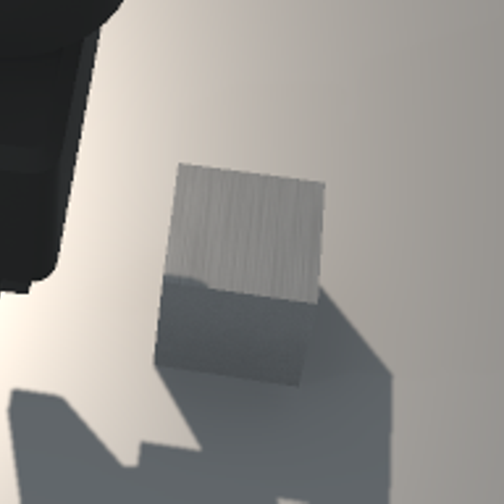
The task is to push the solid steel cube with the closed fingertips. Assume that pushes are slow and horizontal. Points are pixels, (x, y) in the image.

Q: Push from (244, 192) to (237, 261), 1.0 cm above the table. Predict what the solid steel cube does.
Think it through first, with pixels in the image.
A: In the image, it goes mostly down.
The center of mass is at (238, 274). Projected to the push's height, it's at (234, 298).
The push's line passes through the center of mass.
Pushing down, through the center of mass, slides it with almost no turn.
Answer: It slides along with almost no turn.
